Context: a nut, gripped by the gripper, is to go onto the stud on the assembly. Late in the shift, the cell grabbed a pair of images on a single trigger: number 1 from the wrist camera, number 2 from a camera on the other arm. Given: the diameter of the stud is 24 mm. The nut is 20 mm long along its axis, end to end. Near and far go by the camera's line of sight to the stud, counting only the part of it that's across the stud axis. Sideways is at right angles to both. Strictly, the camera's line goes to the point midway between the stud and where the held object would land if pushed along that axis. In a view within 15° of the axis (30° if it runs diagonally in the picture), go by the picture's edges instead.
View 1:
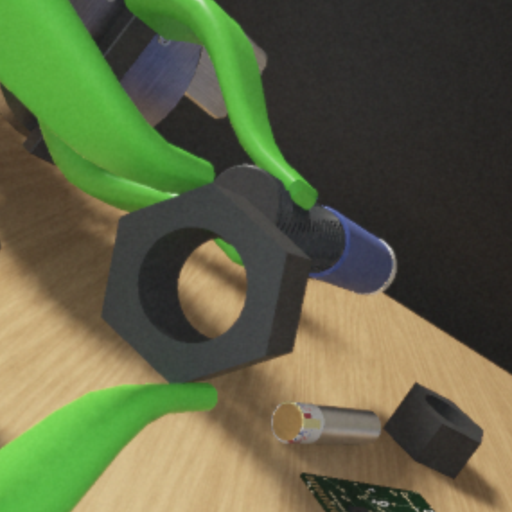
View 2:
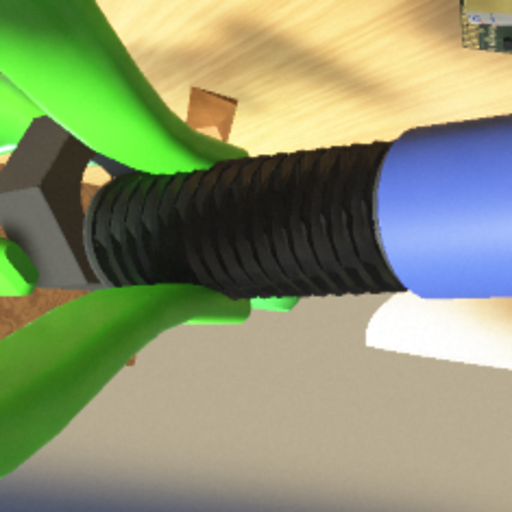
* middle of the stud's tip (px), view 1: [241, 205]
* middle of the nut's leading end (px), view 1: [226, 289]
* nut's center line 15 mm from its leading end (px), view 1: [201, 286]
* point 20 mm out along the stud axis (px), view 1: [209, 189]
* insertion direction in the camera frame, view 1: [0.24, 0.01, 0.97]
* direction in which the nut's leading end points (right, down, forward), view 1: [0.17, -0.05, 0.98]
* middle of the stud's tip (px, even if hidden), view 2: [133, 238]
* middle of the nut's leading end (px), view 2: [130, 200]
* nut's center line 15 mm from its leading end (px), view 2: [91, 206]
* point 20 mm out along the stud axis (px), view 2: [62, 244]
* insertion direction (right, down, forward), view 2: [0.86, 0.00, -0.51]
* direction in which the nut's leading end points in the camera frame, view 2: [0.81, -0.01, -0.59]
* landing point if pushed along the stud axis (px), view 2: [233, 188]
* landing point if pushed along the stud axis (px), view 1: [275, 300]

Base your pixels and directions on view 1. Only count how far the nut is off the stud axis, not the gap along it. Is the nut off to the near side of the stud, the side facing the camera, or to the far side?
near

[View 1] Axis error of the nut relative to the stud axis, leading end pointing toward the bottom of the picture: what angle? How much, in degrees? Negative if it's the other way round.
-2

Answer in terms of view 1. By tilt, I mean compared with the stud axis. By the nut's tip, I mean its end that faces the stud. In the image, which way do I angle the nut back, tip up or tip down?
Tip down

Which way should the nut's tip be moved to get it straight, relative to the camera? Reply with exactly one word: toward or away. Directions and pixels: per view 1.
toward

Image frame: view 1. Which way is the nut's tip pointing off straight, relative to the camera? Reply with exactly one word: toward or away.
away

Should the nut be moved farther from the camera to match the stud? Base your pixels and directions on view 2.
No

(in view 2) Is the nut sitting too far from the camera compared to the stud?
Yes
